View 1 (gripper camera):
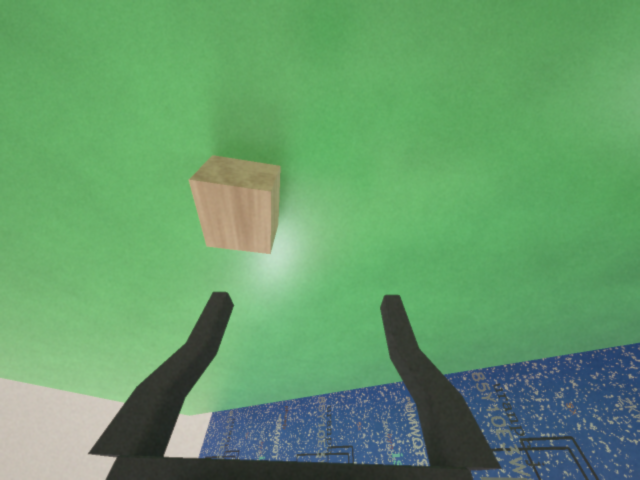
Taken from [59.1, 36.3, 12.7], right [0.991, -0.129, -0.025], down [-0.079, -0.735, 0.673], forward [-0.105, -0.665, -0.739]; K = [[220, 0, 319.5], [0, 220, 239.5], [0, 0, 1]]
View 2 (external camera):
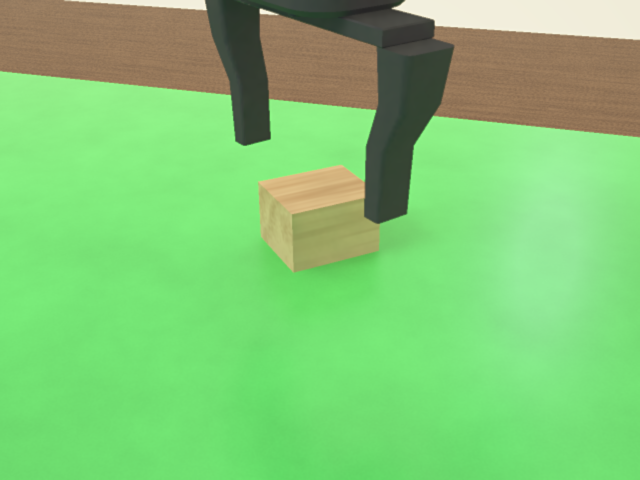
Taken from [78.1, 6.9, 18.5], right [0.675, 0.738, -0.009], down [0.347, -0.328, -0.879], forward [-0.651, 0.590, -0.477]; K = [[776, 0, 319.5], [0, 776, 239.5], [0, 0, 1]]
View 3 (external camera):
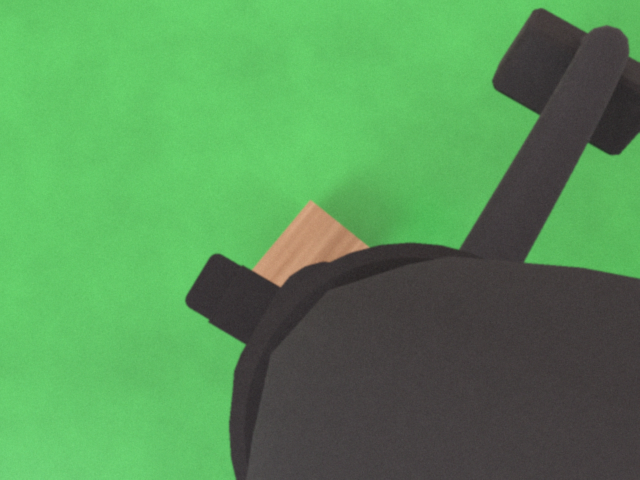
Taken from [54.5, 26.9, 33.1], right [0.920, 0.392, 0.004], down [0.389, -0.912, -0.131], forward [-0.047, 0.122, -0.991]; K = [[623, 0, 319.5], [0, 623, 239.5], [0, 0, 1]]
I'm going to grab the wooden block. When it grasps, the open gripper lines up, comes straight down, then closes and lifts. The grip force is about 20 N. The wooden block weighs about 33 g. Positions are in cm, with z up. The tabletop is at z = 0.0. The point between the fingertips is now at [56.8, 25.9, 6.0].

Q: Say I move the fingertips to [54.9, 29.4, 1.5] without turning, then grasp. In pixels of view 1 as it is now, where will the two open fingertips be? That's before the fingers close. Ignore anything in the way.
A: [203, 204] and [339, 205]

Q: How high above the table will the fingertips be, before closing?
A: 1.5 cm

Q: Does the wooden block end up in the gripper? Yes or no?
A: Yes
